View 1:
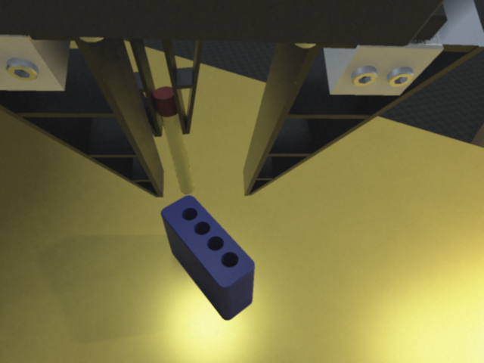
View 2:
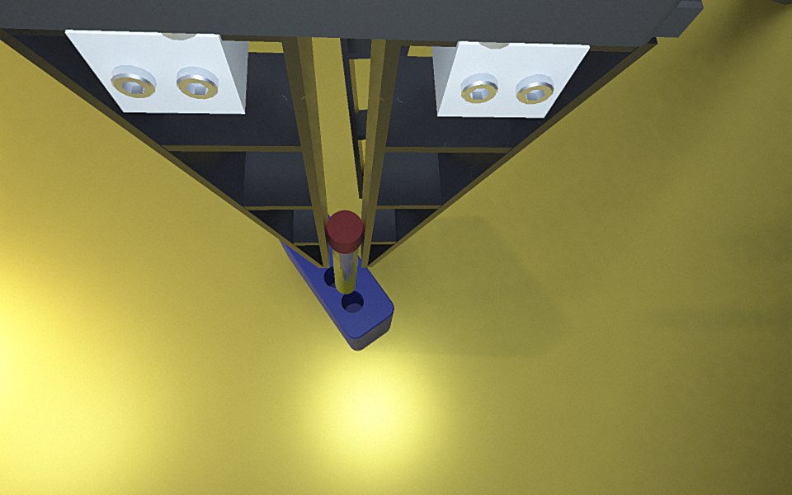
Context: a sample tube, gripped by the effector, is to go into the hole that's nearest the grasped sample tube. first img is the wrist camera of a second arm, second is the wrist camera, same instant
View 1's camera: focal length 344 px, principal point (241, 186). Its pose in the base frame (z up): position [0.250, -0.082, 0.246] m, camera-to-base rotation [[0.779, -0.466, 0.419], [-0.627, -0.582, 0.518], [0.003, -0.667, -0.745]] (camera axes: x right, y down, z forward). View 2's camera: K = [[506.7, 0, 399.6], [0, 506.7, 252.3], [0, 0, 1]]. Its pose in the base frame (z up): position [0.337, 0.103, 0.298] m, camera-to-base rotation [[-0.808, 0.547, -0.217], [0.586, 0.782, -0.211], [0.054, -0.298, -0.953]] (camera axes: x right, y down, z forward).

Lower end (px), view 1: (187, 189)
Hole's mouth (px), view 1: (189, 214)
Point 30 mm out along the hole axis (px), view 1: (184, 185)
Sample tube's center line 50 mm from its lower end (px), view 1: (173, 128)
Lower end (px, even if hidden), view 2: (345, 284)
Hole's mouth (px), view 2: (352, 301)
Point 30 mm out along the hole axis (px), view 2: (350, 287)
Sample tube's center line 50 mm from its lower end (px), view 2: (345, 249)
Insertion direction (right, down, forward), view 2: [-0.05, 0.30, 0.95]
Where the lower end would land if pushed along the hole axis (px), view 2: (348, 297)
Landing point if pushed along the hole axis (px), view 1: (192, 216)
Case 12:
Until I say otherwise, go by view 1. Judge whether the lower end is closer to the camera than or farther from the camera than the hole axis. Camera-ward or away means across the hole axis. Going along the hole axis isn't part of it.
Closer
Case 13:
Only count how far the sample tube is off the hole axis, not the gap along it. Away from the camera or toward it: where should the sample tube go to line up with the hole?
Away from it
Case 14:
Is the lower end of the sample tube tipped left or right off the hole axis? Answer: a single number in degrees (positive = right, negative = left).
3
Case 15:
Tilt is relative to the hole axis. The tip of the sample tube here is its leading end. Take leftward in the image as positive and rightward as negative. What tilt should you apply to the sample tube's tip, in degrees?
3°
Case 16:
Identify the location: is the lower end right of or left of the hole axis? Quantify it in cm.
Right, 0.16 cm
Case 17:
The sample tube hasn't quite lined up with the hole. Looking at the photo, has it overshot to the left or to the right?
It has overshot to the right.
